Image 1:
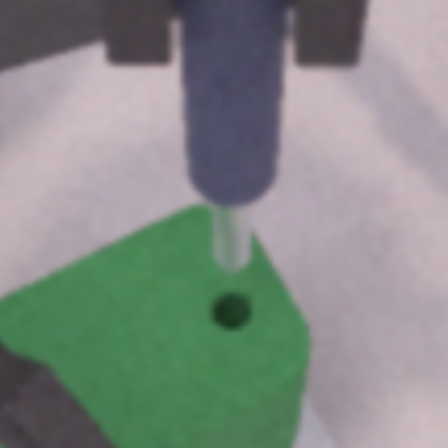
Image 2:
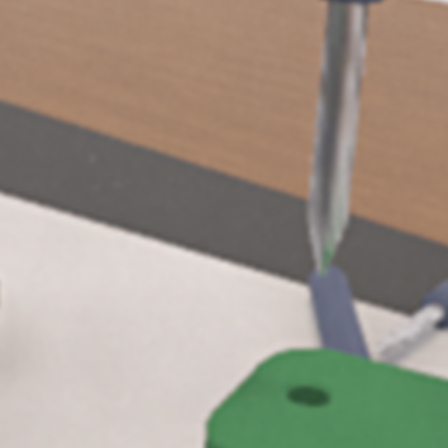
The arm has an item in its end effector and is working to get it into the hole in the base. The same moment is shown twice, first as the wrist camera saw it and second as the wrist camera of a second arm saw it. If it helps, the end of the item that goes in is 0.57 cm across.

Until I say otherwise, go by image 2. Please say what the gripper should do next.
It's lined up and straight, so guide it straight in.
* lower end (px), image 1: (231, 272)
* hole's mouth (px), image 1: (231, 310)
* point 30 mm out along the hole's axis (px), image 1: (232, 246)
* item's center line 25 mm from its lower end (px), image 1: (231, 211)
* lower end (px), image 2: (321, 273)
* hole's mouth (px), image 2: (309, 392)
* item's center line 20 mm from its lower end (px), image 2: (335, 139)
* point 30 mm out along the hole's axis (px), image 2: (327, 201)
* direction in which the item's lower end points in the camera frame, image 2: [-0.07, 0.95, 0.31]
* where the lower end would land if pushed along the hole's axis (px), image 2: (310, 392)
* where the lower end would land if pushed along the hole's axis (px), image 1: (231, 311)
